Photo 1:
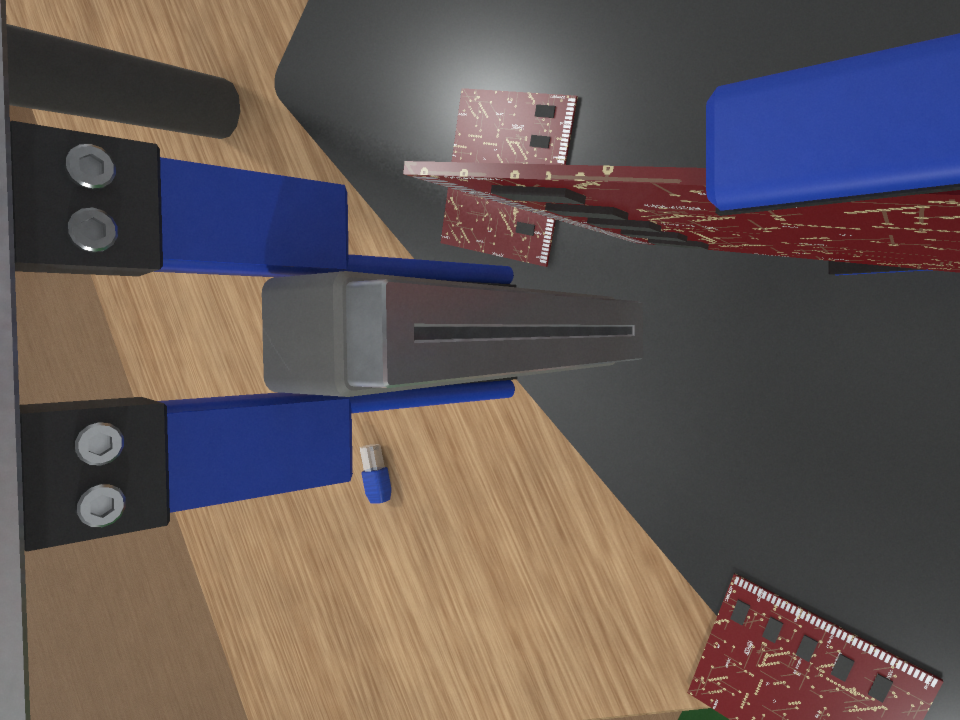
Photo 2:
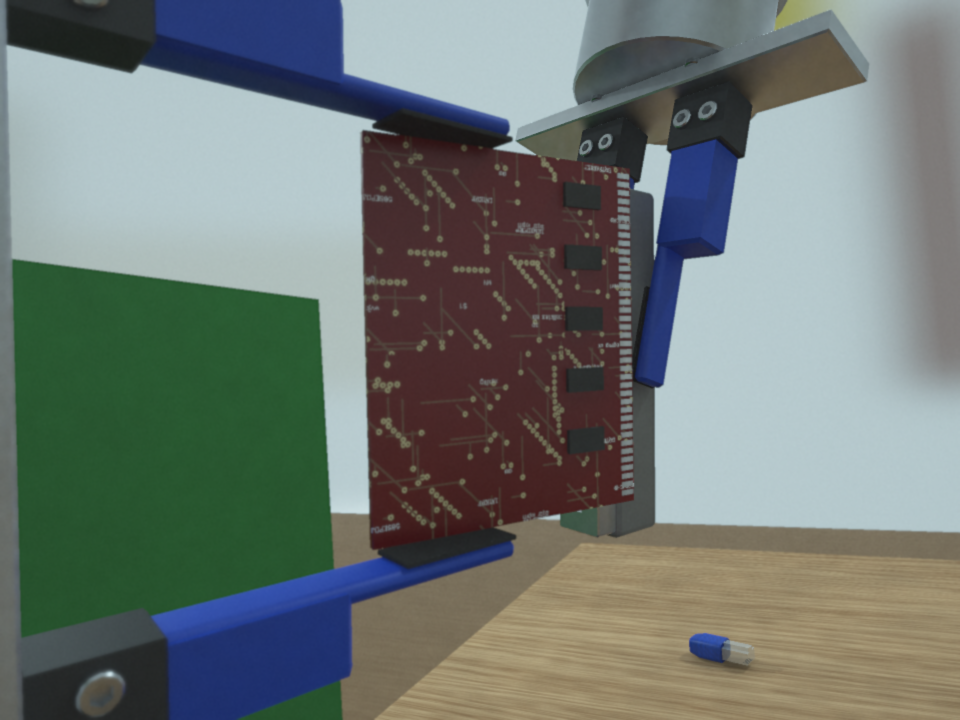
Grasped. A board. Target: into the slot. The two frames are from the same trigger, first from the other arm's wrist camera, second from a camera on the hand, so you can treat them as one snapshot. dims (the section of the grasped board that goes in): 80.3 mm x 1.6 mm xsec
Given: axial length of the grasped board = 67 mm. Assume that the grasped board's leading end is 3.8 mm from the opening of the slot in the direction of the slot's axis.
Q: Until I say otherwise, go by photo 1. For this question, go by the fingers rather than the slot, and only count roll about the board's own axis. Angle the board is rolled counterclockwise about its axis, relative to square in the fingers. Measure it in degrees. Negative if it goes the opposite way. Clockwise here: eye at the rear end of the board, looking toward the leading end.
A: 0
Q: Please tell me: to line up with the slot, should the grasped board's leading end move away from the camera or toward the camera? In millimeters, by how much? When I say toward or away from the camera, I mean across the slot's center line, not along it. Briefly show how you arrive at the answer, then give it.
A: Photo 1: leading end at (553, 214), slot at (554, 331)
Photo 2: leading end at (630, 335), slot at (576, 362)
Let g be the gap along the axis, d the offset away from photo 1's camera, and s the offset downward in photo 1
s ≈ -21.2 mm
In photo 1 it looks 0.0 mm out along the axis: 0.88 g + 0.47 d + 0.05 s = 0.0
In photo 2 it looks -6.0 mm across the axis (down is positive): 1.0 d + 0.04 s = -6.0
Solving: g = 4.0 mm, d = -5.2 mm
So: away, 5.2 mm
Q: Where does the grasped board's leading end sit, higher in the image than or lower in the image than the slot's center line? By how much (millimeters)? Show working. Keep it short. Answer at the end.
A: Leading end at (553, 214), slot at (554, 331)
Gap along the axis ≈ 3.8 mm
Pushed straight in, it lands at (534, 216)
Its miss has a component of 116.1 px up in the image
Scale that way ≈ 5.46 px/mm
Offset = 116.1 / 5.46 = 21.3 mm
So: higher, 21.3 mm
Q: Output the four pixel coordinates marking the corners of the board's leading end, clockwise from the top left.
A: (412, 164), (633, 235), (632, 242), (411, 176)
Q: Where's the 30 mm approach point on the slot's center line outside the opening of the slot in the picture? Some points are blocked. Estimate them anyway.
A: (718, 329)
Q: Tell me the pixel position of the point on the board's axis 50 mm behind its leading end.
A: (882, 237)
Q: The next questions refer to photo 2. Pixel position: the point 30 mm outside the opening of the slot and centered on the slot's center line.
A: (493, 366)
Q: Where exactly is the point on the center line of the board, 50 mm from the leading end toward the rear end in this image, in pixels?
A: (446, 339)
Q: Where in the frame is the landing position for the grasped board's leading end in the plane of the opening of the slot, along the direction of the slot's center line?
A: (639, 335)
